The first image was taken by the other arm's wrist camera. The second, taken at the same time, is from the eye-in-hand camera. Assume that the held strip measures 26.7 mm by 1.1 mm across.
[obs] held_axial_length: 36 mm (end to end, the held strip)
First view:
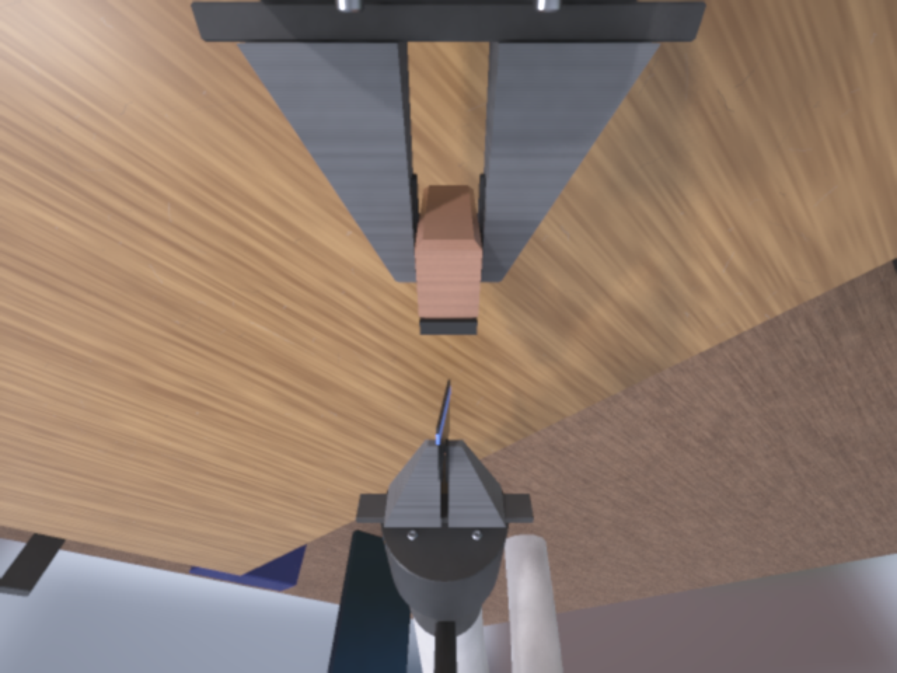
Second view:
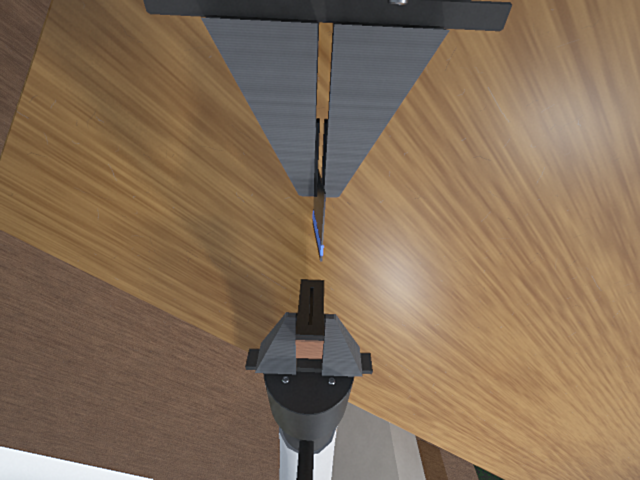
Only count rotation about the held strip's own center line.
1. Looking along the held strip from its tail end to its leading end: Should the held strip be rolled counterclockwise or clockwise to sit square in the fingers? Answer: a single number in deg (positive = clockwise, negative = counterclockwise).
10
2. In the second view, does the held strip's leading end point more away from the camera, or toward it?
Away
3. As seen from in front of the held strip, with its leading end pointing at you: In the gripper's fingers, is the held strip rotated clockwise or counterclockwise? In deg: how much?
10° clockwise
